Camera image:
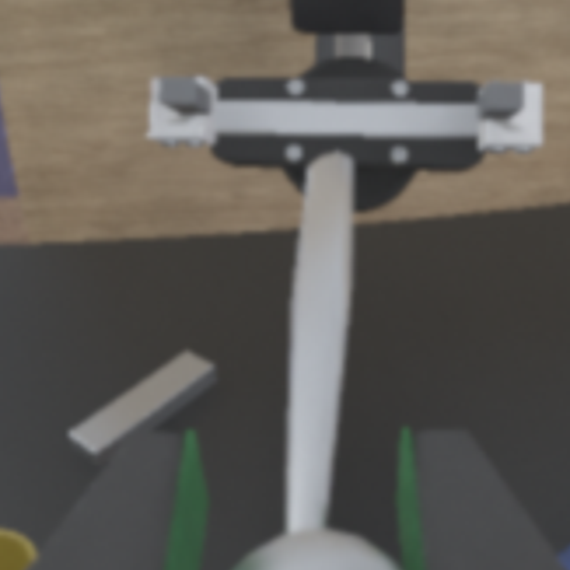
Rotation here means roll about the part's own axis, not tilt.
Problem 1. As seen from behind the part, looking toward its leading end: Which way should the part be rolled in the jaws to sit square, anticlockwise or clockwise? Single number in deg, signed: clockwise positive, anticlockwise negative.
18

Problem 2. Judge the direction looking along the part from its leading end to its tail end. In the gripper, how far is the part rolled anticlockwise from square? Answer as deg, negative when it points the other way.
-18

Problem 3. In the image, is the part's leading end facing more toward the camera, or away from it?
Away

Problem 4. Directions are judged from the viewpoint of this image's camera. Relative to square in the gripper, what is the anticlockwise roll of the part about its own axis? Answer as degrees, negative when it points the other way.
18
